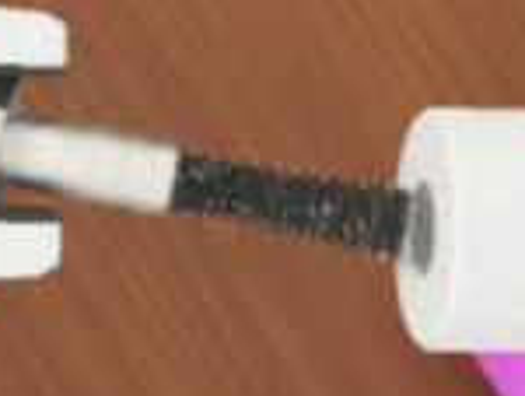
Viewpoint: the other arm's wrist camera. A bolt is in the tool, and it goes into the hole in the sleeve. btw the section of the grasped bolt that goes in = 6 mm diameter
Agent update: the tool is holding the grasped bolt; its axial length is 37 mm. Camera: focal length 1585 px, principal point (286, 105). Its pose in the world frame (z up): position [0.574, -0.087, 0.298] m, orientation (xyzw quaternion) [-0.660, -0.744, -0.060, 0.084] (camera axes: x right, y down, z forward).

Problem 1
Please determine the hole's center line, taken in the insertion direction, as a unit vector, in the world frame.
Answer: [-0.09, 1.00, 0.03]

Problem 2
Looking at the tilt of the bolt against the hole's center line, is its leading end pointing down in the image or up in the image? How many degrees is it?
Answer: Down, 10.1°

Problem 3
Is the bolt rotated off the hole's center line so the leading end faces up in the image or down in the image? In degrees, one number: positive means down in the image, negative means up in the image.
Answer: +10.1

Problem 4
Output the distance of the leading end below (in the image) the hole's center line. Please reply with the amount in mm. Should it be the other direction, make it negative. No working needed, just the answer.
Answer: 0

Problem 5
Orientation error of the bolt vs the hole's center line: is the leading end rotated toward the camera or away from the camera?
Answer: Toward

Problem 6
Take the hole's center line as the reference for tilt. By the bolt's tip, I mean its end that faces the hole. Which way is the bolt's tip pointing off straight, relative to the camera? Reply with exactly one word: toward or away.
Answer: toward

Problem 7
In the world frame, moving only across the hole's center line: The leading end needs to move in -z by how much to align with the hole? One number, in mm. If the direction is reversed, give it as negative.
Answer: -1
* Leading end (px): (409, 225)
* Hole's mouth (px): (422, 228)
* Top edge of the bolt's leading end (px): (416, 188)
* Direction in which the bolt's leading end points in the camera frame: [0.98, 0.19, 0.03]

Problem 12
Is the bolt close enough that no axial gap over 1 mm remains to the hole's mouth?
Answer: Yes
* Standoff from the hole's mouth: 1 mm
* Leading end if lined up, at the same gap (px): (413, 228)
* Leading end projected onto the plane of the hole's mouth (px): (418, 226)
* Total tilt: 12.7°
